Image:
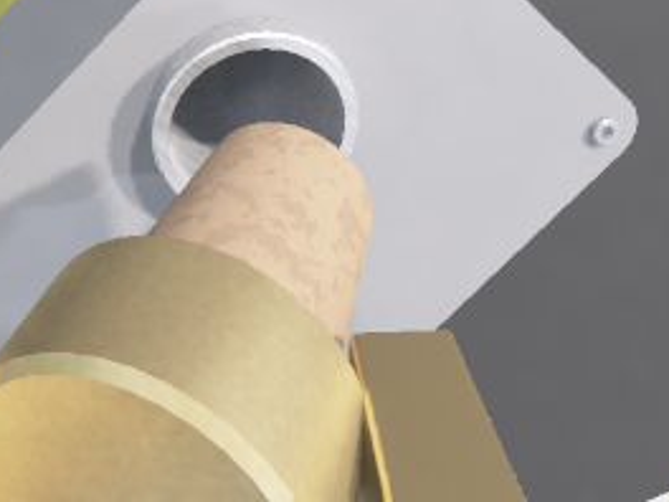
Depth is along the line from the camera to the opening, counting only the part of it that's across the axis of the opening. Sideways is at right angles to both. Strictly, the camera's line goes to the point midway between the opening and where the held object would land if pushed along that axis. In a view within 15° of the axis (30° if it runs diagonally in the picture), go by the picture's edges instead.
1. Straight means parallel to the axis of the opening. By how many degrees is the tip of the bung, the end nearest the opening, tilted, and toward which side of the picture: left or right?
29° to the right
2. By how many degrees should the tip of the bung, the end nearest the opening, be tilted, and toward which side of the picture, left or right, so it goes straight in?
29° to the left
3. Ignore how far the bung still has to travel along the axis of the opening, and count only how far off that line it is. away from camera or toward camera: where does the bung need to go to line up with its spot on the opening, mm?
toward camera, 0.9 mm
